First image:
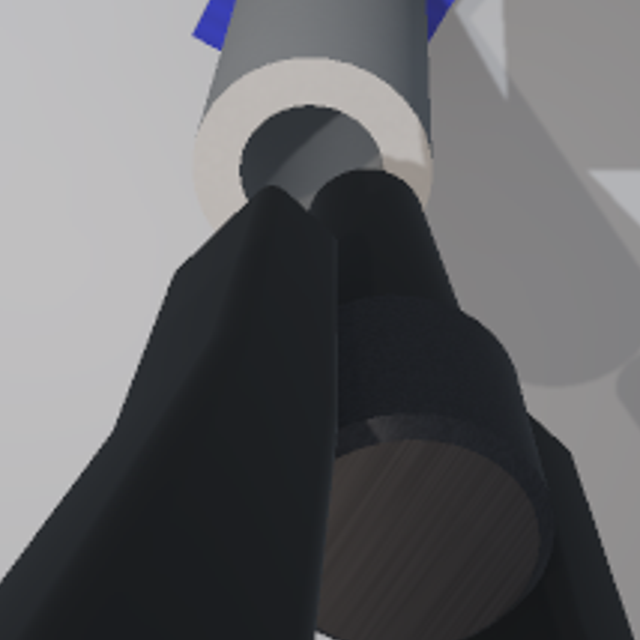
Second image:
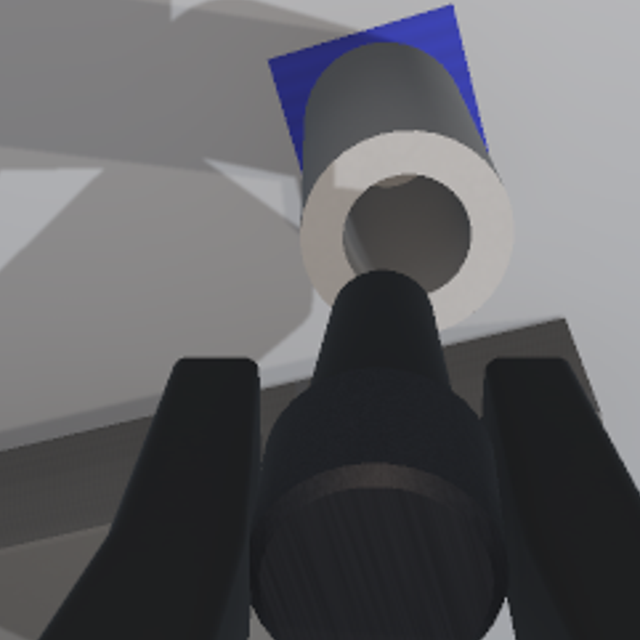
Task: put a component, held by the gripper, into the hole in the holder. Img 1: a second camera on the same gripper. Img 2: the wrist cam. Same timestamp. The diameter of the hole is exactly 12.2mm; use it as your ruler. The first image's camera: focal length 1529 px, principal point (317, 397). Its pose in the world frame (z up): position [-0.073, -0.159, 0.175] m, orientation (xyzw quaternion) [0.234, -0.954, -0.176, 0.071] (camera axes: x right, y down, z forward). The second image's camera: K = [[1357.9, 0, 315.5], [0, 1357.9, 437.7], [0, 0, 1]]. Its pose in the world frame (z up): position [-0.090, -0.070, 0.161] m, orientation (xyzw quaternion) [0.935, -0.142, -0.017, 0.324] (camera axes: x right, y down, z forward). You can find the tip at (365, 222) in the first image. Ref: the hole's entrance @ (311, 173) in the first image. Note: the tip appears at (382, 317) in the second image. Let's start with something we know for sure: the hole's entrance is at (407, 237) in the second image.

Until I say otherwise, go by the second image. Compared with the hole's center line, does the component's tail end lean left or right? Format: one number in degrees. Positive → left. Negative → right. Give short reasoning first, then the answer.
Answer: Tip at (382, 317)
30 mm back along its center line: (378, 494)
If it were straight, that would be at (401, 472)
The difference has a component of 27.0 px left
At about 14.48 px/mm, that's 27.0 / 14.48 = 1.9 mm
Its tail end leans asin(1.9 / 30) = 4° that way, so its tip points right
So: 4

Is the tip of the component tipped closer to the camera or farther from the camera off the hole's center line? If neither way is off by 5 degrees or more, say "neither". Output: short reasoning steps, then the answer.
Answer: If it were straight, the component would be seen about 21° from end-on
It's seen about 24° from end-on
Its tail end leans 24 - 21 = 3° farther from the camera, so its tip points closer to the camera
So: neither

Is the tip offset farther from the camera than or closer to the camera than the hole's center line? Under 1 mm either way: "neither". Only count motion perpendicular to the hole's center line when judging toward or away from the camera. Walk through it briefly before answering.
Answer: The second image: tip at (382, 317), hole at (407, 237)
The first image: tip at (365, 222), hole at (311, 173)
Let g be the gap along the axis, d the offset away from the second image's camera, and s the offset to the right in the second image
s ≈ -3.4 mm
In the second image it looks 6.4 mm out along the axis: 0.31 g + 0.95 d + 0.04 s = 6.4
In the first image it looks 3.2 mm out along the axis: 0.41 g - 0.81 d - 0.42 s = 3.2
Solving: g = 10.9 mm, d = 3.3 mm
So: Farther
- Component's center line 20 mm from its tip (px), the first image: (381, 354)
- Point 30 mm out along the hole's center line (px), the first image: (288, 357)
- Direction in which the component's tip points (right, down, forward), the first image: [-0.03, -0.54, 0.84]
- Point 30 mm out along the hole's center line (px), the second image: (431, 358)
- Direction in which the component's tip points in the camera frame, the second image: [0.05, -0.49, 0.87]
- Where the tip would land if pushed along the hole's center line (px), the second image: (377, 277)
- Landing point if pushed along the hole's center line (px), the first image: (368, 164)

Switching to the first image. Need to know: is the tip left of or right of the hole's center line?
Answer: Right

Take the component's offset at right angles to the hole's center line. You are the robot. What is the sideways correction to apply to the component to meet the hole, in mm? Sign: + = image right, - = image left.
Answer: -4.6 mm

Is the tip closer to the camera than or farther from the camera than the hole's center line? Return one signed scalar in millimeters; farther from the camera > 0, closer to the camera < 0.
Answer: -1.2

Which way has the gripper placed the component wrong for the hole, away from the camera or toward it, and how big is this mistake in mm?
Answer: Toward the camera, 1.2 mm.
